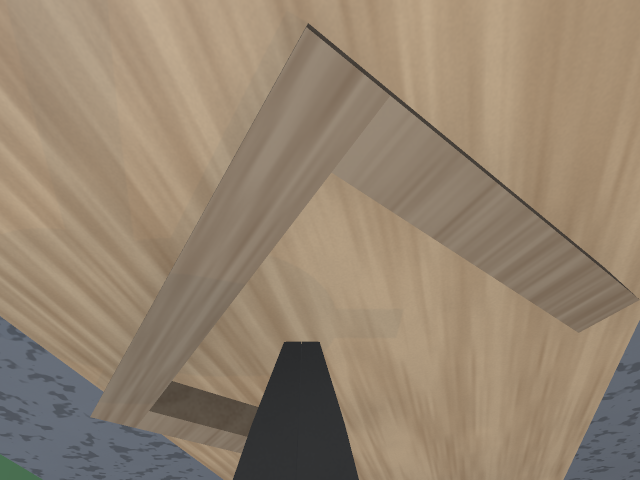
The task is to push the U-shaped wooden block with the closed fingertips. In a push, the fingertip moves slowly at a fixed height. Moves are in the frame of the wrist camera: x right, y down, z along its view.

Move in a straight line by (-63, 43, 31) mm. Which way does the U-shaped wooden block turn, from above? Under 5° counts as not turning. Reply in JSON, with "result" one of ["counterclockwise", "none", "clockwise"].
{"result": "none"}

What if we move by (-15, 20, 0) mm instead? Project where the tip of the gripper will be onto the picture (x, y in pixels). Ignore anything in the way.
(258, 405)
